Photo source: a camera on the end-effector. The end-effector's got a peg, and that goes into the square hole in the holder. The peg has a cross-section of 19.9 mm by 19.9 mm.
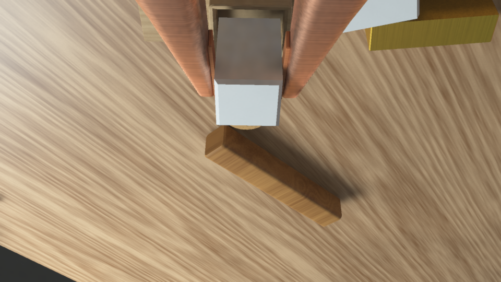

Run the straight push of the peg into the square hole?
Yes. It's lined up and straight, so guide it straight in.
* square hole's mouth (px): (249, 38)
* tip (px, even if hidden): (249, 40)
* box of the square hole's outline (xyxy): [215, 10, 285, 64]
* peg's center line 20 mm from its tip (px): (248, 81)
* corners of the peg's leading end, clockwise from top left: (222, 18), (276, 19), (273, 60), (223, 59)
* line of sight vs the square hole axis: 39°
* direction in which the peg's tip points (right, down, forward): [0.01, -0.77, 0.64]
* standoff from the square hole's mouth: 1 mm
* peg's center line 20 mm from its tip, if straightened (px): (248, 81)
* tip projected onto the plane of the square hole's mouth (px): (249, 37)
